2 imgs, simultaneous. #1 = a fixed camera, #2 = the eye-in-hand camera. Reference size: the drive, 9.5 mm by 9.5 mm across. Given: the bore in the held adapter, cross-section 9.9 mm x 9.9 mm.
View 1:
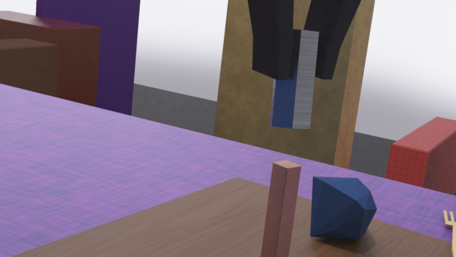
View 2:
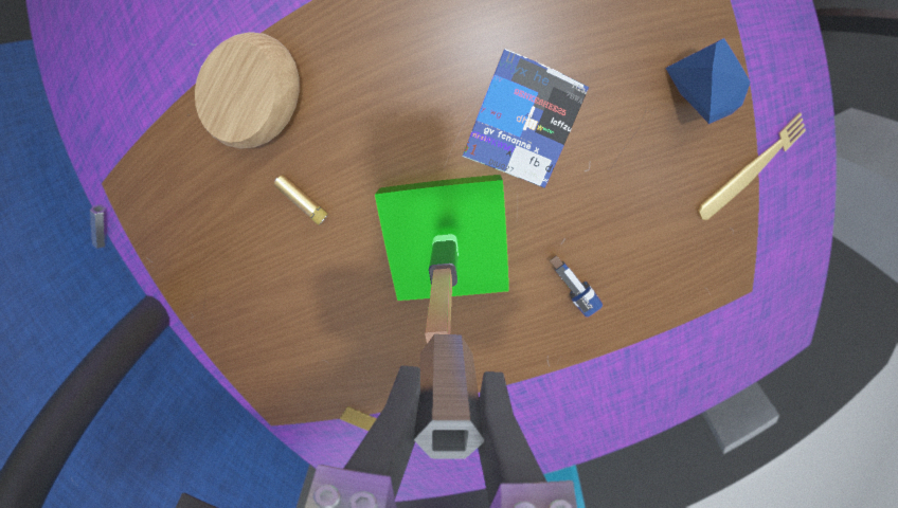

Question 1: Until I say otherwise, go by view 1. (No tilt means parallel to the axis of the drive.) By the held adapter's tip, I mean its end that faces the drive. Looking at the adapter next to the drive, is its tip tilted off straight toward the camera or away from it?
Its tip is tilted off toward the camera.
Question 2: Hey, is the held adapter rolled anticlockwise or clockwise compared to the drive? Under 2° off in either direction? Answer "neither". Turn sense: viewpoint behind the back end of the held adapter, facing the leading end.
Clockwise
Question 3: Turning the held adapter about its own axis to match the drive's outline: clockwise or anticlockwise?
Anticlockwise
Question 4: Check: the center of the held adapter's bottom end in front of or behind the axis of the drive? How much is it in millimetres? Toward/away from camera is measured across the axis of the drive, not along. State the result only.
8.1 mm behind
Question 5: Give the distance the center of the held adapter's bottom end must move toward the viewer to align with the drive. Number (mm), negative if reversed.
8.1
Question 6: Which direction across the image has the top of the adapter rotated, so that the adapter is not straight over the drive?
Left
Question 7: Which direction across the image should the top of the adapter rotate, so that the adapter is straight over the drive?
Right
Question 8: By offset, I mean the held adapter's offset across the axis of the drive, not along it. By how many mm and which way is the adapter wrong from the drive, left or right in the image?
1.3 mm left
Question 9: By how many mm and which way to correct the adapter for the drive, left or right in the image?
1.3 mm right
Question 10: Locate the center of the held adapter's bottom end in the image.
(289, 127)
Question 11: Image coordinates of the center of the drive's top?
(287, 164)
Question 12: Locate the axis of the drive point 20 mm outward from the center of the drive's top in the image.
(293, 120)
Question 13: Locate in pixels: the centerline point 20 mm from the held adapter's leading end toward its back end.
(293, 83)
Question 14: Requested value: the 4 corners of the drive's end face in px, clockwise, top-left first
(272, 162), (286, 160), (302, 166), (287, 168)
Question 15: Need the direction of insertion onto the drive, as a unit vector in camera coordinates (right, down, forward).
[-0.11, 0.97, 0.23]
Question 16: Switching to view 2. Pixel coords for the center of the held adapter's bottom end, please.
(446, 352)
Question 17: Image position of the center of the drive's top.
(437, 340)
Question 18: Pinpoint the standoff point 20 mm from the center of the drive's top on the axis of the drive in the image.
(434, 374)
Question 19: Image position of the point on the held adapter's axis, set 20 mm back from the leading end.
(447, 387)
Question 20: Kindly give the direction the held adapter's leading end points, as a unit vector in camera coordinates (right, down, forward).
[-0.02, -0.34, 0.94]
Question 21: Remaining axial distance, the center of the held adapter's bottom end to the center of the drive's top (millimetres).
15.1 mm
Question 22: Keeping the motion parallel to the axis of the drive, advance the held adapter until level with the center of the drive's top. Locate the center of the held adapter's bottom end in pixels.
(447, 328)
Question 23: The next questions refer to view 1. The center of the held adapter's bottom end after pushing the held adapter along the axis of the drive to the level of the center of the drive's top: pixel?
(285, 159)
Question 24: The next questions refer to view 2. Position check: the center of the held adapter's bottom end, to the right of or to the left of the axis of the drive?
Right
